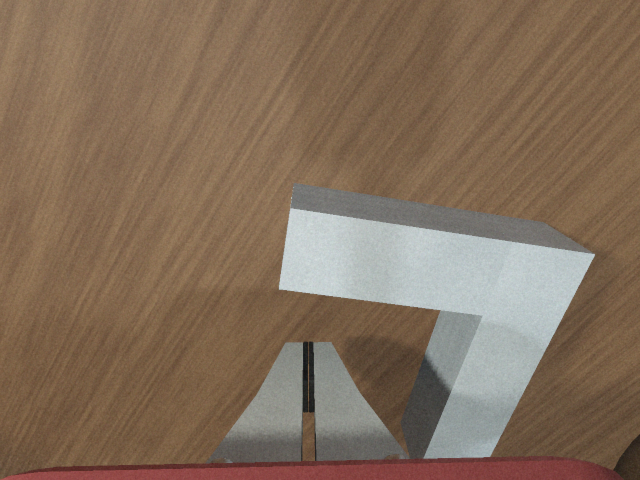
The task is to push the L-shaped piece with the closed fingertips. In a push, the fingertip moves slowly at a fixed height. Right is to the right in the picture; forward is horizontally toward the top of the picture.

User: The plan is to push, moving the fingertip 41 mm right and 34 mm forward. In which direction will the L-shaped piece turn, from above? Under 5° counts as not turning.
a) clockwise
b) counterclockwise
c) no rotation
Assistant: a

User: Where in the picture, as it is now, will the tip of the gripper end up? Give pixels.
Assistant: (439, 267)

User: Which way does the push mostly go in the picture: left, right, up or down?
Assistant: right

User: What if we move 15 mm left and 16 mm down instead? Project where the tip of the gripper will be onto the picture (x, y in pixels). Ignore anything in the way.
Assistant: (268, 328)
